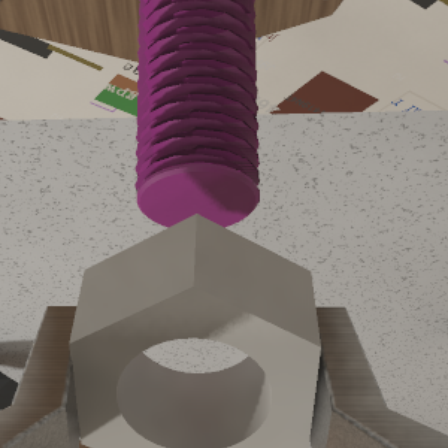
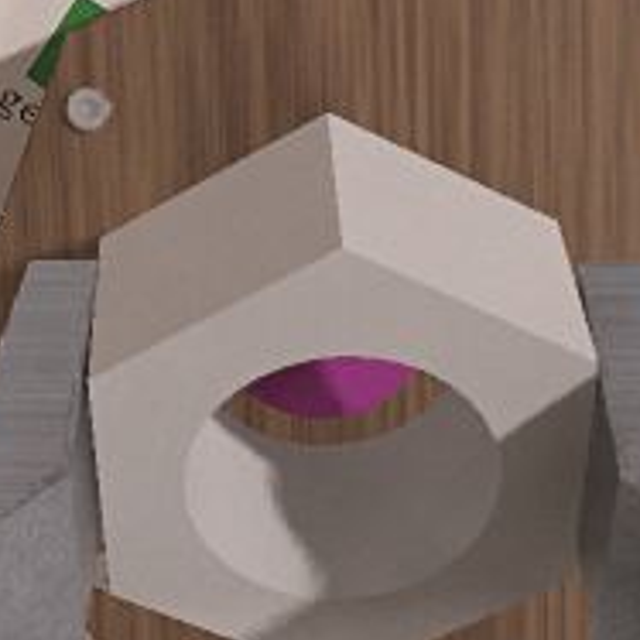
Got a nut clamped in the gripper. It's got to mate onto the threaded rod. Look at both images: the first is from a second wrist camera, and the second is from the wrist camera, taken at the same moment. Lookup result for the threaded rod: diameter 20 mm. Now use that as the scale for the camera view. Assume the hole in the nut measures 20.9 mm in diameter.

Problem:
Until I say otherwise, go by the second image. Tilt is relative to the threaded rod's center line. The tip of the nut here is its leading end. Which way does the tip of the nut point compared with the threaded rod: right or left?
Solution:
Left
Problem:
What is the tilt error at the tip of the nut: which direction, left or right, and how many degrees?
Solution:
Left, 2°
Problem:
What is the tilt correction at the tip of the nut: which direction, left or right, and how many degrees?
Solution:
Right, 2°
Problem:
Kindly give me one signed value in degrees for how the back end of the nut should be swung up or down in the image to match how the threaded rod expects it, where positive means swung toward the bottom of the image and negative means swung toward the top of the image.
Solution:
-29°
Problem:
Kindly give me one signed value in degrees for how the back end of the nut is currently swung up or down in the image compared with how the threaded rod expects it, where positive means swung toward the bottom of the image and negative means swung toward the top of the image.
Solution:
+29°
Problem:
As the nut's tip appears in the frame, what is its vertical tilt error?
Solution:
Tip tilted up
